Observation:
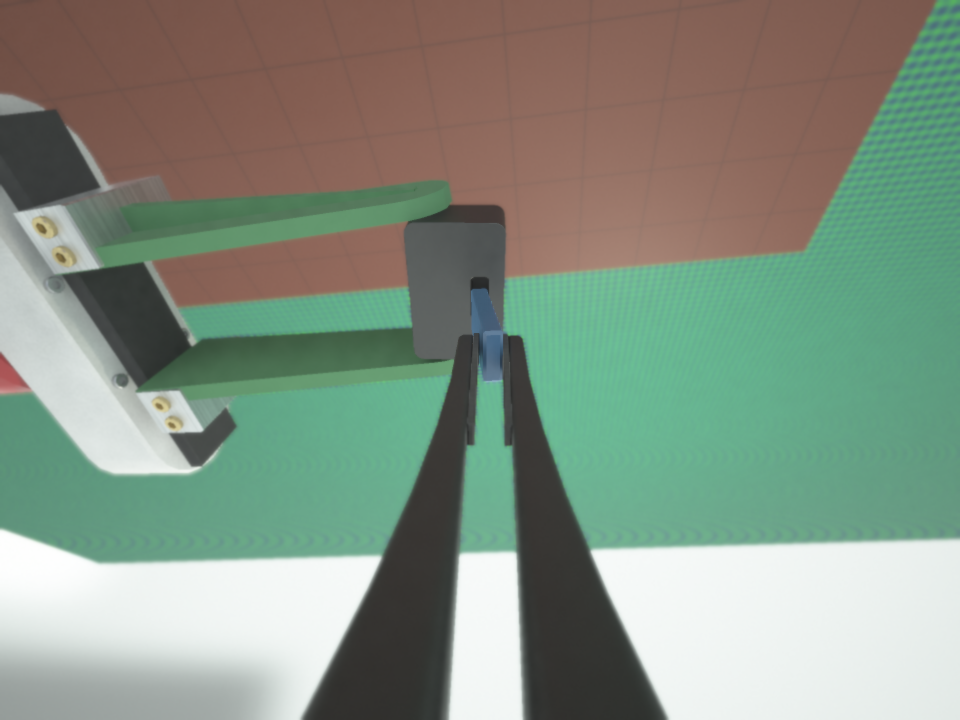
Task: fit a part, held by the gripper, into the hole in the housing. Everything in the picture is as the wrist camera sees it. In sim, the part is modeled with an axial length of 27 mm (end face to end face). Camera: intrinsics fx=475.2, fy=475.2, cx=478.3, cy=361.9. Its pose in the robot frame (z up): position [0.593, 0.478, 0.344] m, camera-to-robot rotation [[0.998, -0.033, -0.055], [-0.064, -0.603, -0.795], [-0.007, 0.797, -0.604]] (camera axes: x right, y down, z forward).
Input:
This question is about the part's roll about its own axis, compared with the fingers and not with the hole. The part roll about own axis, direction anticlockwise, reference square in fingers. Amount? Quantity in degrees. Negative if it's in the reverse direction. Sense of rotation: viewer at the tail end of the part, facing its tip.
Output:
0
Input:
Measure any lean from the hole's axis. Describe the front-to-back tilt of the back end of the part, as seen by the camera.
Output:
Leaning toward the camera
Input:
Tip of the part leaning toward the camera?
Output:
No
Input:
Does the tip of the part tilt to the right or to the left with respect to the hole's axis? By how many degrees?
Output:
Left, 7°
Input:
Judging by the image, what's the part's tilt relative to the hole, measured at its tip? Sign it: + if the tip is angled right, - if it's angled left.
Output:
-7°
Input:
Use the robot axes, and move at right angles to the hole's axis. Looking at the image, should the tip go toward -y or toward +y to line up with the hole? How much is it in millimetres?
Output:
-y, 1.6 mm
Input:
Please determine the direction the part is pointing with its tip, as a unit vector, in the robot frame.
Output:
[-0.13, -0.44, -0.89]
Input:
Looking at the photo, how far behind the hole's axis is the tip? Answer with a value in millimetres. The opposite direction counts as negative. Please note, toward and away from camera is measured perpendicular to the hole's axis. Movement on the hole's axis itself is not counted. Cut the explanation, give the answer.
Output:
-1.7
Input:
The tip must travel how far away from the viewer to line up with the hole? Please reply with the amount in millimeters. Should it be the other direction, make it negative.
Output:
1.7
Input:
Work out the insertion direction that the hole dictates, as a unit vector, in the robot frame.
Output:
[0.00, -0.33, -0.94]
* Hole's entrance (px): (479, 298)
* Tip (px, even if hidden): (479, 309)
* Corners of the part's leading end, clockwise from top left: (473, 290), (484, 290), (484, 328), (474, 328)
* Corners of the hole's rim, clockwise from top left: (470, 277), (488, 277), (488, 318), (471, 318)
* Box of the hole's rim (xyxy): [470, 277, 488, 318]
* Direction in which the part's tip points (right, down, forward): [-0.10, -0.44, 0.89]
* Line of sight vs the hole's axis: 26°
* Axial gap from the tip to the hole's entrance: 9.6 mm
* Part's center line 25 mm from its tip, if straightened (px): (475, 368)
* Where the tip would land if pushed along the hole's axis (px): (480, 292)
